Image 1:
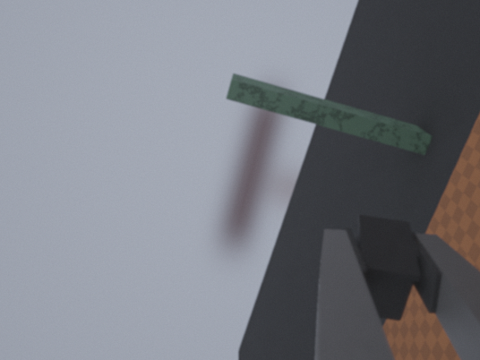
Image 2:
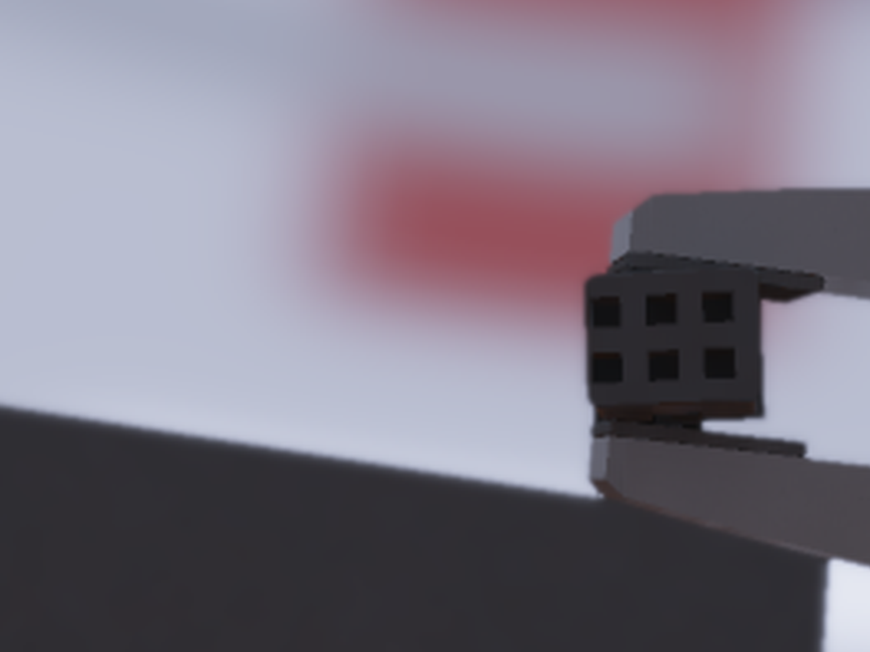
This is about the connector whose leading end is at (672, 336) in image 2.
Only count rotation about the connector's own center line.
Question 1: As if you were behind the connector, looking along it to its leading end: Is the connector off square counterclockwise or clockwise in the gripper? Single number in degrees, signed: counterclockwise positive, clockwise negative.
-8
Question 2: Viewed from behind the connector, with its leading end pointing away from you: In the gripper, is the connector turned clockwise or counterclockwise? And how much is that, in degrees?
clockwise, 8 degrees
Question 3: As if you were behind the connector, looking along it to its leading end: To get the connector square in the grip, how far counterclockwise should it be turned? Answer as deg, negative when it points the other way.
8
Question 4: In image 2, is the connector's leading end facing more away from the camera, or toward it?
toward
